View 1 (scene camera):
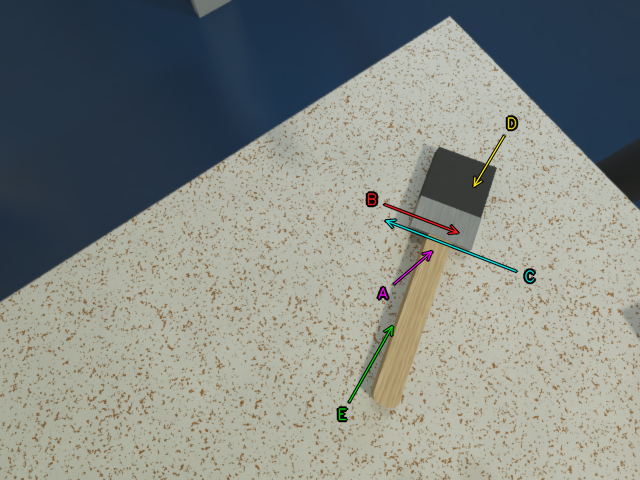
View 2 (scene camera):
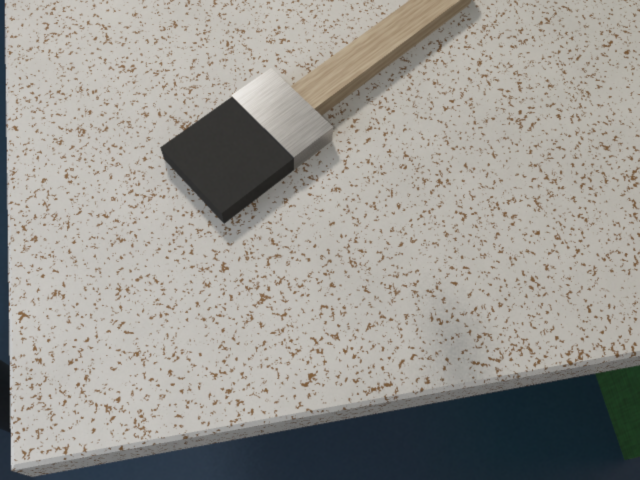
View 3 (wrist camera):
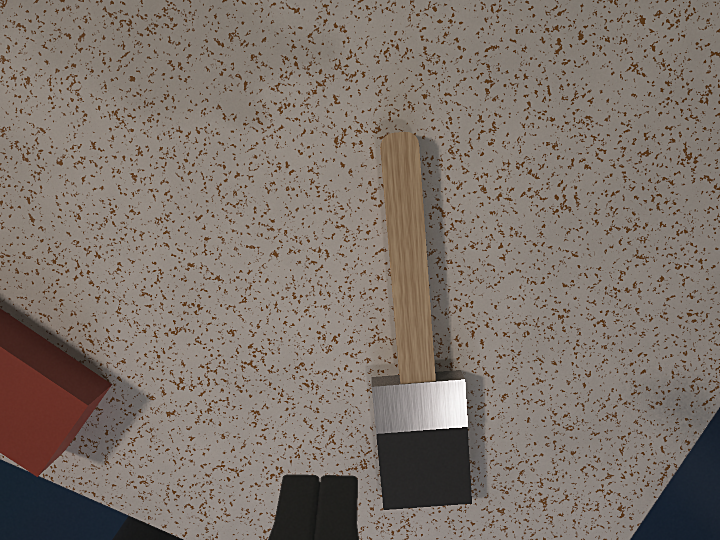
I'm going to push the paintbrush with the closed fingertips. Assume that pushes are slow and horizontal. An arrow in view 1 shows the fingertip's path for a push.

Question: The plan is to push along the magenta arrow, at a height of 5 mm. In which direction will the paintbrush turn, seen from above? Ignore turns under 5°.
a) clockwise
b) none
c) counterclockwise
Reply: c
